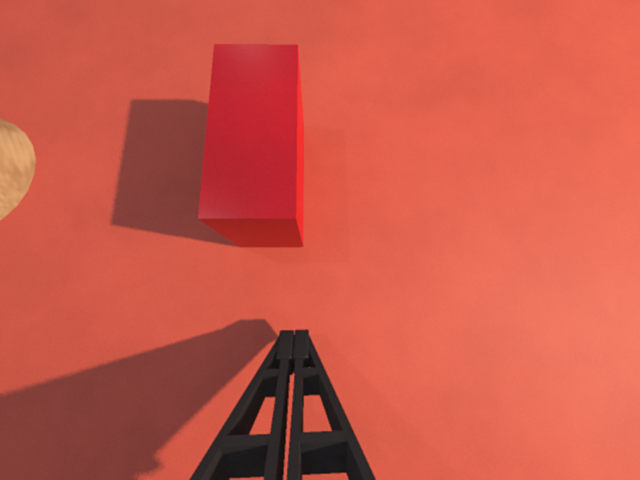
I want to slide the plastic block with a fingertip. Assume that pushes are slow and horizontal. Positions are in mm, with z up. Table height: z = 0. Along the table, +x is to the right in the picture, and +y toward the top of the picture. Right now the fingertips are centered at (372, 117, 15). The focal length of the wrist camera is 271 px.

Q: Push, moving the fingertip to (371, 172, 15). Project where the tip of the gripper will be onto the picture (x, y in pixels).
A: (295, 217)

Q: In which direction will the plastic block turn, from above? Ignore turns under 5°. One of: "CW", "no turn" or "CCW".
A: CCW

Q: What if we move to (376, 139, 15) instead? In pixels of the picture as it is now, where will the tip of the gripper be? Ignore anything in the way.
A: (304, 286)

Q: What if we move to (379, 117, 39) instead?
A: (309, 347)

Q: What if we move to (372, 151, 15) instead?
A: (296, 259)
